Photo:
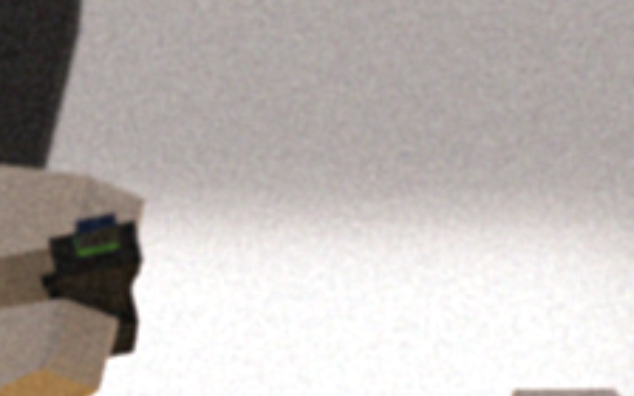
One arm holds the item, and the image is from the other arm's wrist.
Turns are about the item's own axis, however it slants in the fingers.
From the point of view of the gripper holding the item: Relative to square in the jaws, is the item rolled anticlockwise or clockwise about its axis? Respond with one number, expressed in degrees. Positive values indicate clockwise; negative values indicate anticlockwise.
25
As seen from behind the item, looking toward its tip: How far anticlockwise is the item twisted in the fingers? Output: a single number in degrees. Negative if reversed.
-25
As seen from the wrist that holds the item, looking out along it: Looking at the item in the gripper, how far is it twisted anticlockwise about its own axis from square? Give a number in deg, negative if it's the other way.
-25
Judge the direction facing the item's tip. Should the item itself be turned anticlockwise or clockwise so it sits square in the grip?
clockwise
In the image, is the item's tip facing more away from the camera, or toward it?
toward
